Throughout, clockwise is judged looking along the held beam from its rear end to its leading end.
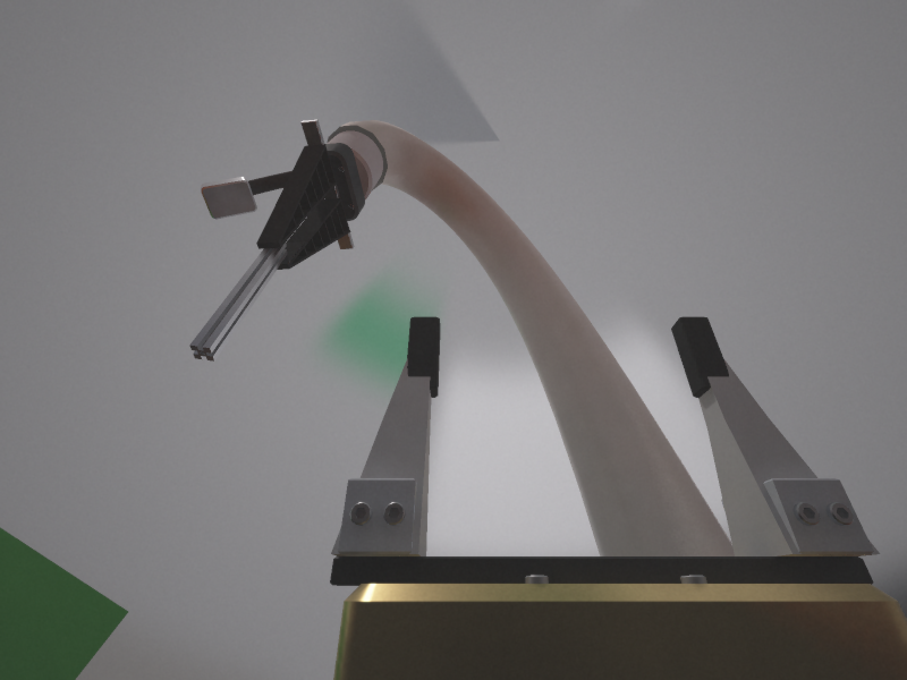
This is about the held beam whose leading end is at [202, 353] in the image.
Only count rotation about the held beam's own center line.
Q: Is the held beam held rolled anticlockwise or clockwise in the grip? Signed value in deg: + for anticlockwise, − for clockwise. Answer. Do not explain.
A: 15
